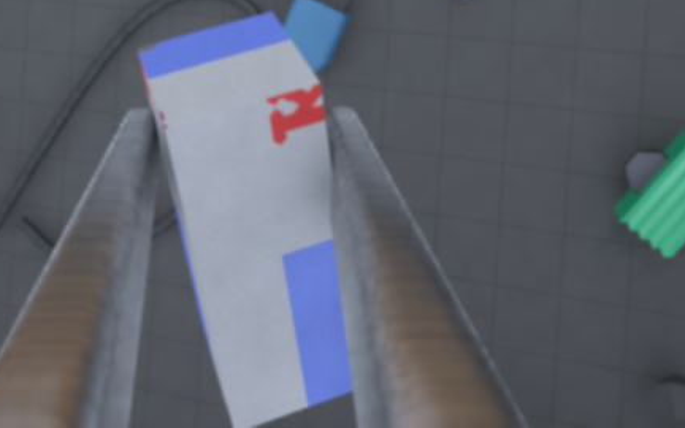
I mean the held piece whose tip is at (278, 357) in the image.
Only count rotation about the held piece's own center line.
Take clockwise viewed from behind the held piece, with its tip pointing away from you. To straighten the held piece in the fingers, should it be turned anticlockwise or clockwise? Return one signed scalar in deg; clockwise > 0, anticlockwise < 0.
+16
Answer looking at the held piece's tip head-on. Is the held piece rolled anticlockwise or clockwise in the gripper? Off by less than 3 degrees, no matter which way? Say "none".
Clockwise
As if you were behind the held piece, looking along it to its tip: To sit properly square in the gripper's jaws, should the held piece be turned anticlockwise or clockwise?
Clockwise
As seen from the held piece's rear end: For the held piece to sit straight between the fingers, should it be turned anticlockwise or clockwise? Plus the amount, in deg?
Clockwise, 16 degrees
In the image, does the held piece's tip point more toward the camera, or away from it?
Away
